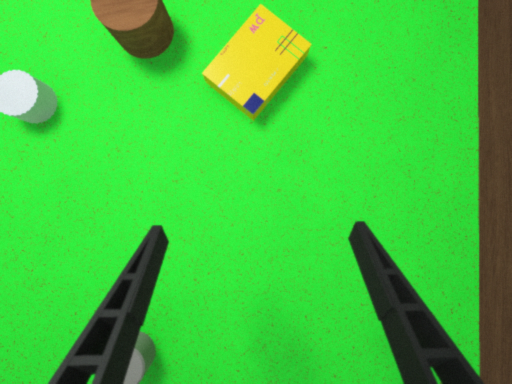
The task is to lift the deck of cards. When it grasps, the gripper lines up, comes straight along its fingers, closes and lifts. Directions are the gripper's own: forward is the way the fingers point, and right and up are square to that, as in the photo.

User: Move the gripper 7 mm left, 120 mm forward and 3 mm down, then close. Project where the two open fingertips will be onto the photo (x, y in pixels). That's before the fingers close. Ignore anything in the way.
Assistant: (196, 123) and (298, 122)

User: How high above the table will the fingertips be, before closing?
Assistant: 17 mm

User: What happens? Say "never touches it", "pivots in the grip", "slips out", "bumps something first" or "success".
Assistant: never touches it
